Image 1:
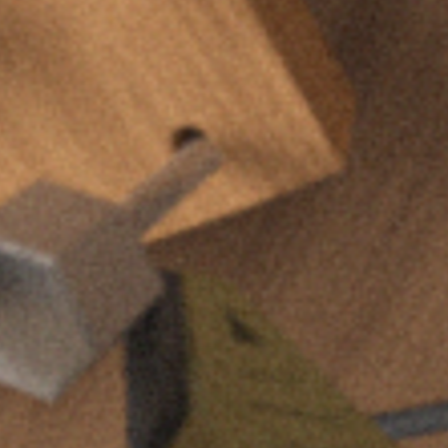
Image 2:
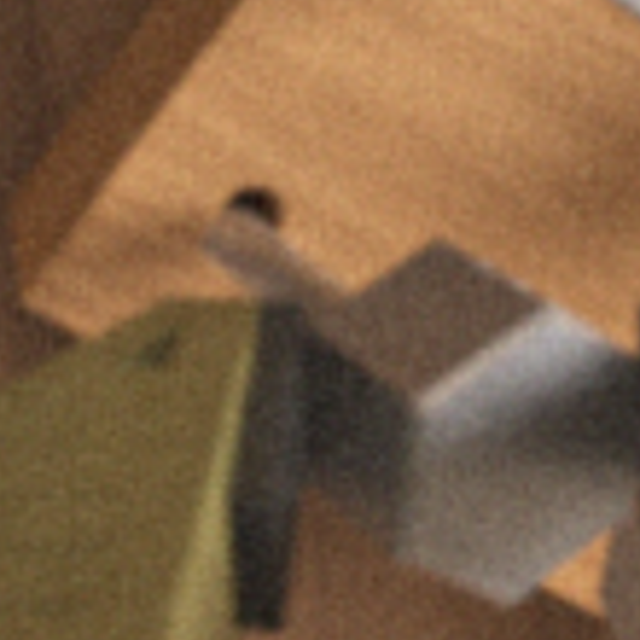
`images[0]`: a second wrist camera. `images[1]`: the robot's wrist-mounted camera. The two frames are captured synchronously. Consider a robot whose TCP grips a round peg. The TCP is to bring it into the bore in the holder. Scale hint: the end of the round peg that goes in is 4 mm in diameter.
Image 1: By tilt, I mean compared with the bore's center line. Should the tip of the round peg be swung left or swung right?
It should be swung left.
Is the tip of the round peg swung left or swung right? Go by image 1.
It's swung right.
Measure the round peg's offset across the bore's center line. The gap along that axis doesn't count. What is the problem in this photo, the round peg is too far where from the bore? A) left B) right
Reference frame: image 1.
B
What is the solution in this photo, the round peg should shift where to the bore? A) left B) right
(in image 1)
A
